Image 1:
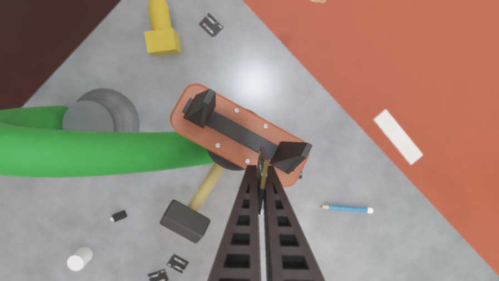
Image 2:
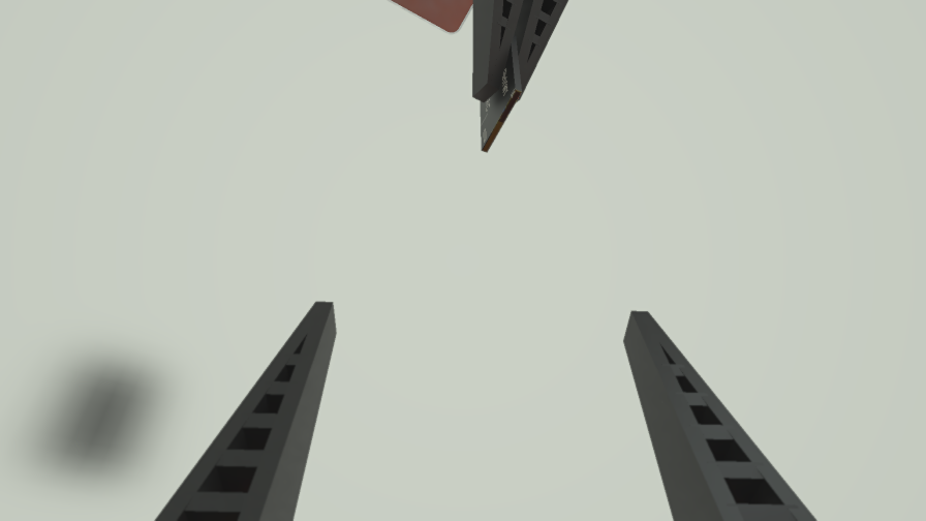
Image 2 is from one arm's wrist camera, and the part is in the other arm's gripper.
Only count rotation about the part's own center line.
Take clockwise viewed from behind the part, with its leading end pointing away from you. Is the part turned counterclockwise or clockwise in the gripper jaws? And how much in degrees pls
Clockwise, 6 deg
